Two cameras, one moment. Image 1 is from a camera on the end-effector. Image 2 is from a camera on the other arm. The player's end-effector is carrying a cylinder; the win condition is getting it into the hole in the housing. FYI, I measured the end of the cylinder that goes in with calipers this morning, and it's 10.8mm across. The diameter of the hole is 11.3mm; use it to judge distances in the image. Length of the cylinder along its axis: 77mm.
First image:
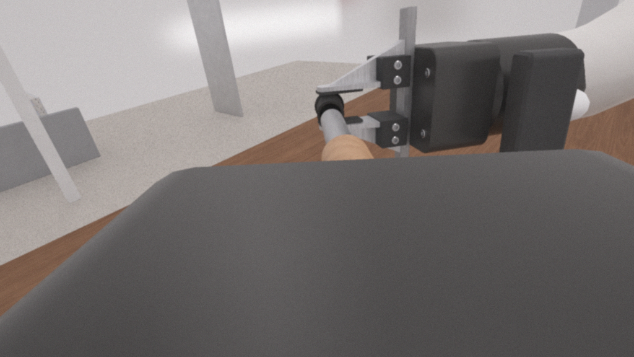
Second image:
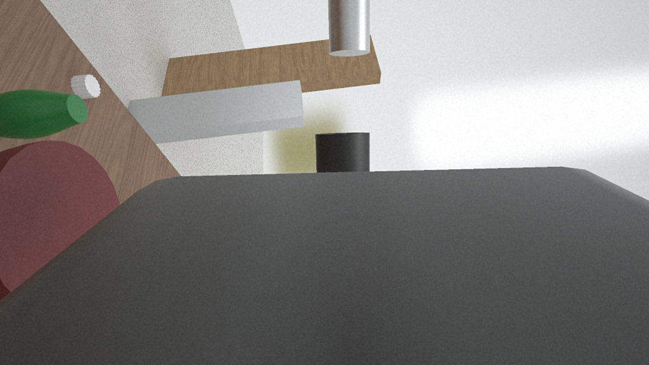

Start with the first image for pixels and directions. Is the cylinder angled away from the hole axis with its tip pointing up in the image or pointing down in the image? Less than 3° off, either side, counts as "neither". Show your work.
Tip at [331, 120]
50 mm back along its center line: [344, 155]
If it were straight, that would be at [337, 156]
The difference has a component of 0.3 px up in the image
At about 2.74 px/mm, that's 0.3 / 2.74 = 0.1 mm
Its back end leans asin(0.1 / 50) = 0° that way
Answer: neither
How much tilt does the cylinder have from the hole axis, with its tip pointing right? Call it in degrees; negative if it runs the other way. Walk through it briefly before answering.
Tip at [331, 120]
50 mm back along its center line: [344, 155]
If it were straight, that would be at [337, 156]
The difference has a component of 7.3 px right
At about 2.91 px/mm, that's 7.3 / 2.91 = 2.5 mm
Its back end leans asin(2.5 / 50) = 3° that way, so its tip points left
Answer: -3
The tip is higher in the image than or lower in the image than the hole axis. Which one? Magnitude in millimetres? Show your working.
Tip at [331, 120], hole at [330, 114]
Gap along the axis ≈ 21.0 mm
Pushed straight in, it lands at [330, 110]
Its miss has a component of 4.0 px up in the image
Scale that way ≈ 1.83 px/mm
Offset = 4.0 / 1.83 = 2.2 mm
Answer: higher, 2.2 mm
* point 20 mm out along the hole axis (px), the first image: [332, 124]
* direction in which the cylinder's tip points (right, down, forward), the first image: [-0.04, -0.41, 0.91]
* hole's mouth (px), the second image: [342, 133]
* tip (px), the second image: [349, 53]
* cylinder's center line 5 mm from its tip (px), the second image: [349, 33]
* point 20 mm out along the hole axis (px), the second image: [341, 57]
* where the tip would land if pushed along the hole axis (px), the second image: [350, 133]
